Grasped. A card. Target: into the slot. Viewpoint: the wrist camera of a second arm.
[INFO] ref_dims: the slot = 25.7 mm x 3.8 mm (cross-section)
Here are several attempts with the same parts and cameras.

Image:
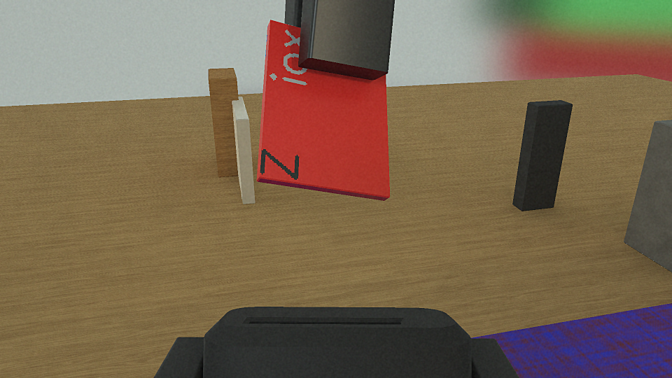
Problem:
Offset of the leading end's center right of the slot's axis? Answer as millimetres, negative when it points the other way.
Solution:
0
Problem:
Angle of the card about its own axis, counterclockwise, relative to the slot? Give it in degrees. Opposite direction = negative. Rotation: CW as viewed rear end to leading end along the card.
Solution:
+21.2
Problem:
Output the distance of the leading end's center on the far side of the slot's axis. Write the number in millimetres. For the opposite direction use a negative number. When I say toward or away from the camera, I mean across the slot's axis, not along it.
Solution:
+2
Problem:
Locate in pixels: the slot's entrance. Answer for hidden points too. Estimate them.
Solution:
(325, 320)

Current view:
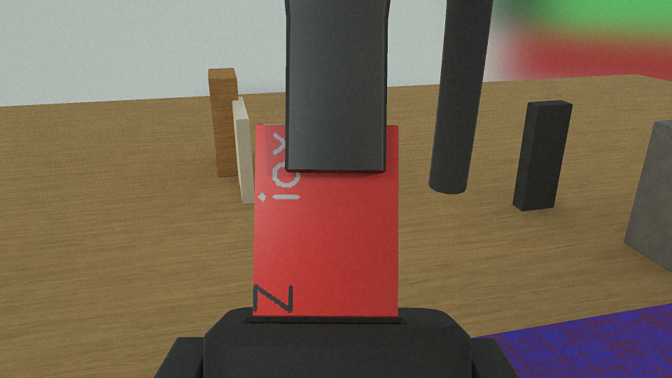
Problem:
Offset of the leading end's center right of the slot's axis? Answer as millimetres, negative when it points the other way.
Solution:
0
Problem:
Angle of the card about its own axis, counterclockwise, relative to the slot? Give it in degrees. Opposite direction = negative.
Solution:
0.0
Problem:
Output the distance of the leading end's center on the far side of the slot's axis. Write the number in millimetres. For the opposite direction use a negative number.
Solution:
0
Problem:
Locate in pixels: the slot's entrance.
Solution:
(325, 320)

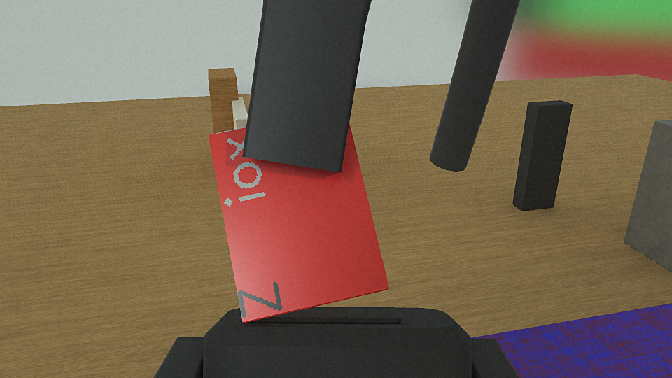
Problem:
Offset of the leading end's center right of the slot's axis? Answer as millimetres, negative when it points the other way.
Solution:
-1
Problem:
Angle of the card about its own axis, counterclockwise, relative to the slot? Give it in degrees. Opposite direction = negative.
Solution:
0.0
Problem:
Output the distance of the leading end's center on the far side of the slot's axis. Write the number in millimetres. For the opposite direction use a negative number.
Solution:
-3
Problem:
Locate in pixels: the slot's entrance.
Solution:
(325, 320)

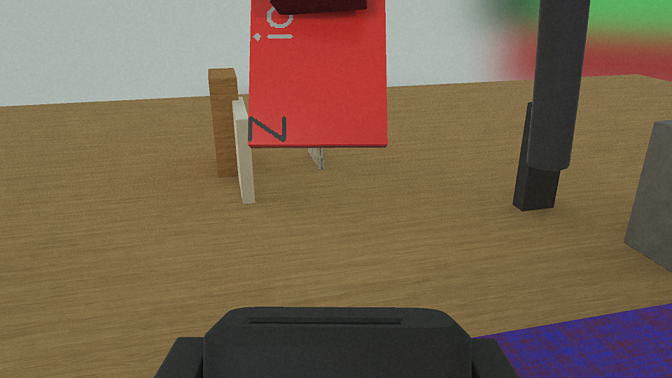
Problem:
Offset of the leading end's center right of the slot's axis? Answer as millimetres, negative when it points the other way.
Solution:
-2
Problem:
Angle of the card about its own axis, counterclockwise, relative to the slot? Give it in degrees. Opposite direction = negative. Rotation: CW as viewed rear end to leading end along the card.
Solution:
-1.7
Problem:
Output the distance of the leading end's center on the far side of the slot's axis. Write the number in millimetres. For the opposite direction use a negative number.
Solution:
+2
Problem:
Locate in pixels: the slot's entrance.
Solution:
(325, 320)
